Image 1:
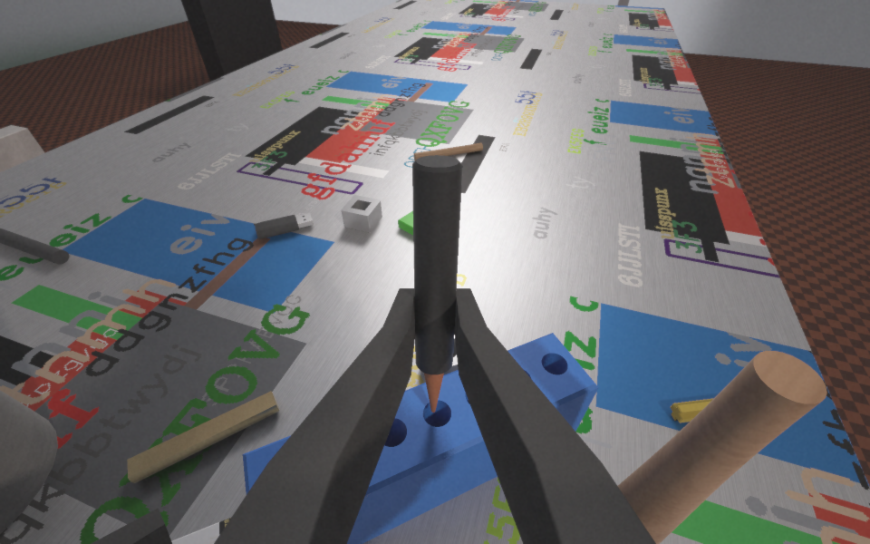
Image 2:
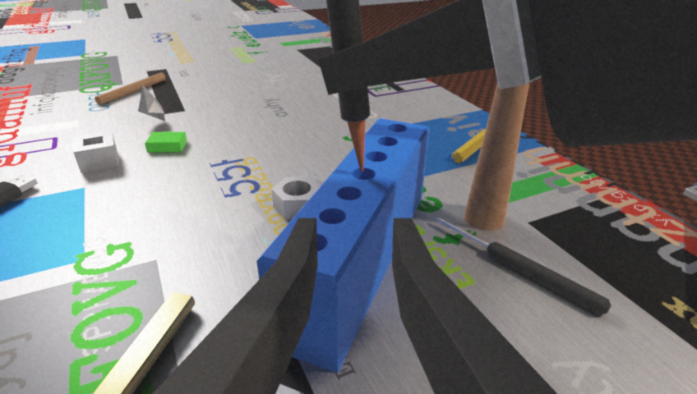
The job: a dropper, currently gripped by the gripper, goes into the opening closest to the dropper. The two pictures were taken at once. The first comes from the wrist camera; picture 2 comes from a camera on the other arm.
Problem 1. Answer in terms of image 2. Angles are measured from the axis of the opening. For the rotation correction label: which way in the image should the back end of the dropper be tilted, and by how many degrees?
Right, 7.7°
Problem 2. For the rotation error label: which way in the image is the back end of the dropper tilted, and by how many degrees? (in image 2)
Left, 7.7°
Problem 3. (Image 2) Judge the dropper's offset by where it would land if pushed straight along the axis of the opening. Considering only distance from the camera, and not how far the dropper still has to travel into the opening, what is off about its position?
It is too close to the camera
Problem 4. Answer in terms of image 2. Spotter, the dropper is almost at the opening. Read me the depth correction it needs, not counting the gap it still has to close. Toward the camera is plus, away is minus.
-1.2 mm
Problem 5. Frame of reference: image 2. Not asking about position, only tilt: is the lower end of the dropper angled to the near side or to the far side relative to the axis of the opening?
Near side
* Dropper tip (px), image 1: (433, 410)
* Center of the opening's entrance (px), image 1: (437, 413)
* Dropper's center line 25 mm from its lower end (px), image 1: (434, 362)
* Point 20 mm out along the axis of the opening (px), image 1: (437, 385)
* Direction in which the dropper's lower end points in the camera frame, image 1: [-0.01, 0.85, 0.52]
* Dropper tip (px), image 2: (361, 170)
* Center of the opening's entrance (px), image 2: (363, 173)
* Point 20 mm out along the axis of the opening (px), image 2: (365, 134)
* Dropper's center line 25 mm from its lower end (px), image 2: (355, 117)
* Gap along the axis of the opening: 2.3 mm
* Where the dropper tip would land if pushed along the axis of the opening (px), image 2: (361, 174)
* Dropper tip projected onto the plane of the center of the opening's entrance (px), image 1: (433, 413)
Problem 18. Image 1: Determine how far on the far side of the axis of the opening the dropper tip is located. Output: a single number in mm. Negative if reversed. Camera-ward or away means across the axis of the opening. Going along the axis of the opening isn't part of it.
-0.1
